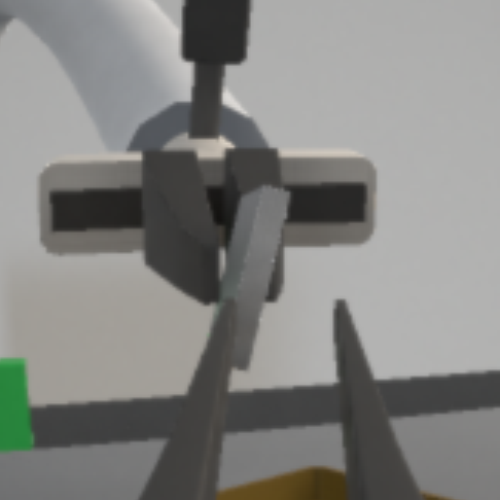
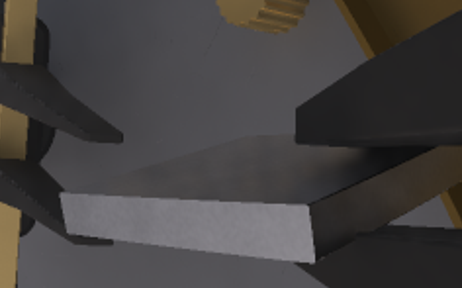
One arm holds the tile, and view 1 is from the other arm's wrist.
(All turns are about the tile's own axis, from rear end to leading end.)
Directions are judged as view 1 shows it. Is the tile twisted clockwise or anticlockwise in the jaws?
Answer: clockwise
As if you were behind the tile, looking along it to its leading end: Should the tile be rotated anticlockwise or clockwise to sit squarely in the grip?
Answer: clockwise
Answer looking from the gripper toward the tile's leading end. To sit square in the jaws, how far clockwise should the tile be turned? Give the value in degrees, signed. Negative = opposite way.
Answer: 15
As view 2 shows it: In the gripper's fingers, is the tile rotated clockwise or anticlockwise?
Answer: anticlockwise
